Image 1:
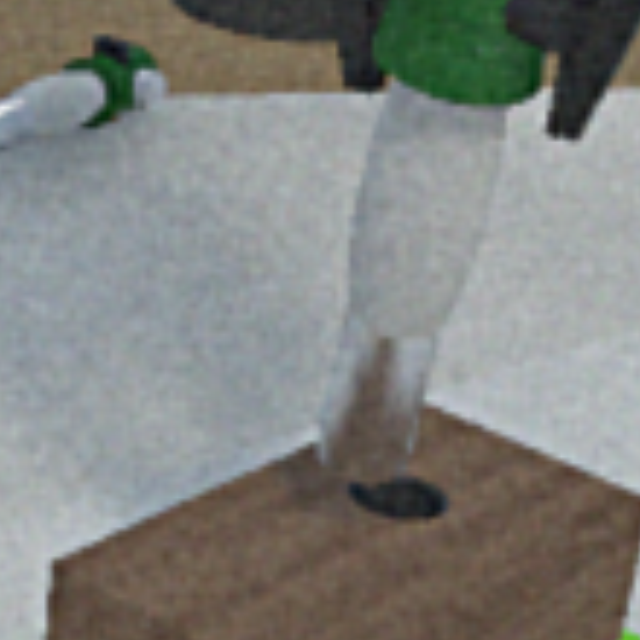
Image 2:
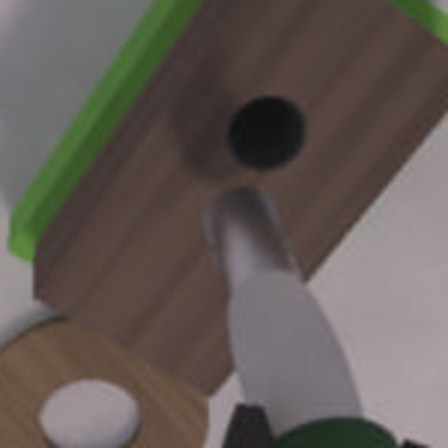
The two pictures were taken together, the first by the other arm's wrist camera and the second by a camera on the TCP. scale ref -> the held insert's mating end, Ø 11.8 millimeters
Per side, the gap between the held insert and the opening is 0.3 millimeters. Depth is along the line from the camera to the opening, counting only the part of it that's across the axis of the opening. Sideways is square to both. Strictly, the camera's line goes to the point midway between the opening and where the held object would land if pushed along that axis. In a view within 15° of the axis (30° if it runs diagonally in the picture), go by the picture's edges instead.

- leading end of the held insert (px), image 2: (238, 214)
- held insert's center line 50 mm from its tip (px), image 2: (312, 432)
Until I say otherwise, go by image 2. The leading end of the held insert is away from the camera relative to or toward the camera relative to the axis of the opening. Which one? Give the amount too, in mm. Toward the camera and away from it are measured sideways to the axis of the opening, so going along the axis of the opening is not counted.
away, 6.8 mm
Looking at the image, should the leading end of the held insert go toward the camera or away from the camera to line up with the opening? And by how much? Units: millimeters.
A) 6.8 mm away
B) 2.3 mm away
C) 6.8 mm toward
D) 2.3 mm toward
C
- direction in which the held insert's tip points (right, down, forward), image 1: [-0.21, 0.77, 0.60]
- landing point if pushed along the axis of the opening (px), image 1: (350, 526)
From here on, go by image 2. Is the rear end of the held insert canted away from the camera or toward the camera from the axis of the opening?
away
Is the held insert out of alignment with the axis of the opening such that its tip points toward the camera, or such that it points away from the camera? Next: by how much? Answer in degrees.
toward, 13 deg
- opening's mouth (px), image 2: (266, 133)
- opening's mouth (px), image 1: (398, 495)
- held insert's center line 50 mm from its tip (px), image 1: (445, 112)
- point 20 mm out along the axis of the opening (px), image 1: (421, 358)
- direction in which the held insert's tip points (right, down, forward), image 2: [-0.06, -0.64, 0.76]
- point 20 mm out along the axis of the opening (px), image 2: (289, 175)
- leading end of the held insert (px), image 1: (361, 455)
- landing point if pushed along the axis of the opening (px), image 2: (229, 192)
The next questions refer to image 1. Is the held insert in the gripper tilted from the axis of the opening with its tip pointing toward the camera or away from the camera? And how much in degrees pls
away, 13 deg
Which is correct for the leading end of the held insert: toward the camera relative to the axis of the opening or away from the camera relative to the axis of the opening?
toward
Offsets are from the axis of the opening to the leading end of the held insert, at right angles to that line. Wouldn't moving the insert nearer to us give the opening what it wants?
No
